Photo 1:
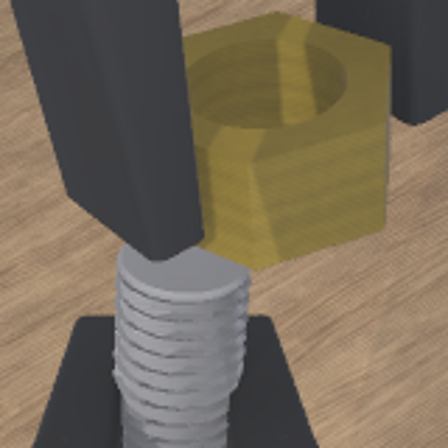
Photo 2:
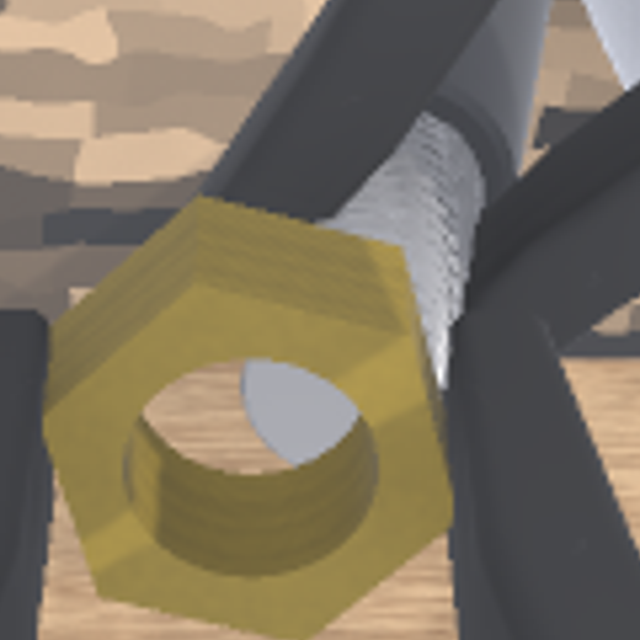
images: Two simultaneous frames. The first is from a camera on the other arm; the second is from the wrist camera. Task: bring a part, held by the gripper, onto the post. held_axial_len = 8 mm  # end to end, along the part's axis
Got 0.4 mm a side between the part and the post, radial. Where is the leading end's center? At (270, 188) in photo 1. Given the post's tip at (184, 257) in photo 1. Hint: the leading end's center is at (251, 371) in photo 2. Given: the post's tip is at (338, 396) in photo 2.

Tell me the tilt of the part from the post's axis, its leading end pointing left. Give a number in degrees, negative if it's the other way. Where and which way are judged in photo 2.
8.9
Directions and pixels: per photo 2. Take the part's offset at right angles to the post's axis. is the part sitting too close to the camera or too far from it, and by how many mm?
too close to the camera, 4.3 mm
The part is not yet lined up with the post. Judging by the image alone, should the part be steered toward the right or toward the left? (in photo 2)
Toward the right
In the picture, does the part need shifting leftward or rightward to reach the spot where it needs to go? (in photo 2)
It needs shifting rightward.
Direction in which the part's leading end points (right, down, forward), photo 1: [0.07, 0.77, 0.64]
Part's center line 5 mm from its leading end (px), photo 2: (251, 428)
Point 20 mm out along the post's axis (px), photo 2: (274, 631)
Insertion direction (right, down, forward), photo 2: [0.14, -0.46, 0.88]
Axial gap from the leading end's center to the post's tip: 7.3 mm
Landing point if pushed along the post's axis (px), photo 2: (276, 296)
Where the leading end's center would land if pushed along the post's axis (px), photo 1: (262, 278)
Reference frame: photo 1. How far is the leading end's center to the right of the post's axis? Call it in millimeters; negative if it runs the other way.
5.7
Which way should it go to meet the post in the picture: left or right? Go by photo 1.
Left
